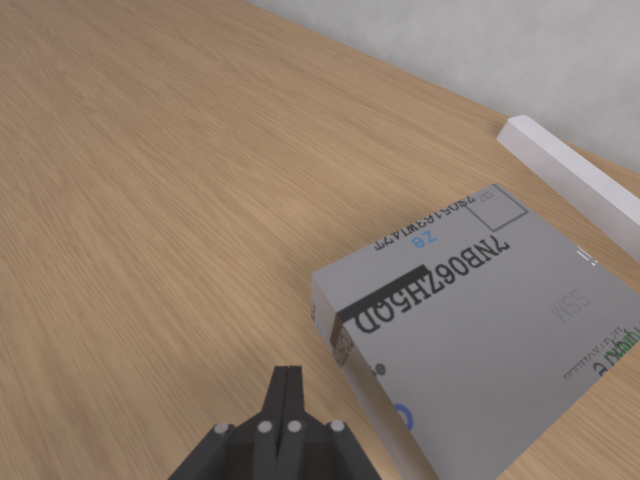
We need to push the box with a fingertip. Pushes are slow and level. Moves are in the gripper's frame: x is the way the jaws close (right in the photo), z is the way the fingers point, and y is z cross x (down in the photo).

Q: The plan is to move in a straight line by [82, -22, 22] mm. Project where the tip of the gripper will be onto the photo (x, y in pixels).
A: [438, 319]

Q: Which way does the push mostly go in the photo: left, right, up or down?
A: right

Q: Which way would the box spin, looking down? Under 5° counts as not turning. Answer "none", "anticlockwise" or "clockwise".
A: none
